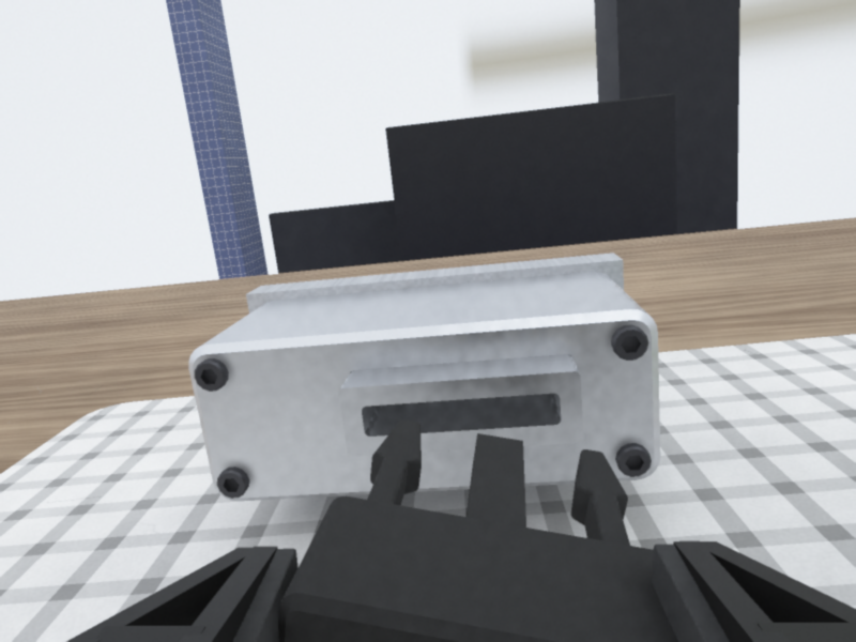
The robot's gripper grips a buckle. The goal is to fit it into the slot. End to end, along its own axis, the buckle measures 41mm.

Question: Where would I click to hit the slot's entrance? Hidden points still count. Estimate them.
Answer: (459, 415)
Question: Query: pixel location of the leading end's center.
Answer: (497, 451)
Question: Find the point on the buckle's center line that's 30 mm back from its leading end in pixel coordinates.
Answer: (491, 588)
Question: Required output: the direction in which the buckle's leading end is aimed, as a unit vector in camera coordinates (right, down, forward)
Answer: [0.13, -0.27, 0.95]
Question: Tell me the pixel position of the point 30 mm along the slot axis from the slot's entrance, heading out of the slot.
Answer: (450, 509)
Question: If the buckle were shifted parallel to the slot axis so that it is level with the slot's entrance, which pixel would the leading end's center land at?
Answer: (496, 411)
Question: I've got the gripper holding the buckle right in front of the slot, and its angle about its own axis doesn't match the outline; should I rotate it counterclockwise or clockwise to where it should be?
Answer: Rotate it 13° counterclockwise.
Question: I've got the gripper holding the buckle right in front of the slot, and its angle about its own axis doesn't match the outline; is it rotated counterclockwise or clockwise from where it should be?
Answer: It's rotated 13° clockwise from where it should be.
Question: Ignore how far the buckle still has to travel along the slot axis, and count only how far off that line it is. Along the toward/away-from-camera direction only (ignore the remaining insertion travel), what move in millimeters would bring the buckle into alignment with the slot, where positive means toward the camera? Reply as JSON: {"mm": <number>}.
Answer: {"mm": -0.9}
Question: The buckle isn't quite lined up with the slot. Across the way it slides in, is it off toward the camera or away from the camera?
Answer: toward
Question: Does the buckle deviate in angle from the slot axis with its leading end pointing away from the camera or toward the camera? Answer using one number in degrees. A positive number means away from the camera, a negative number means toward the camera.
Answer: -1
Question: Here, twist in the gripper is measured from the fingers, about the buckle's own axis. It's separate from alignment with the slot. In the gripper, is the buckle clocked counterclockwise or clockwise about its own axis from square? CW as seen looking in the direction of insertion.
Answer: Clockwise
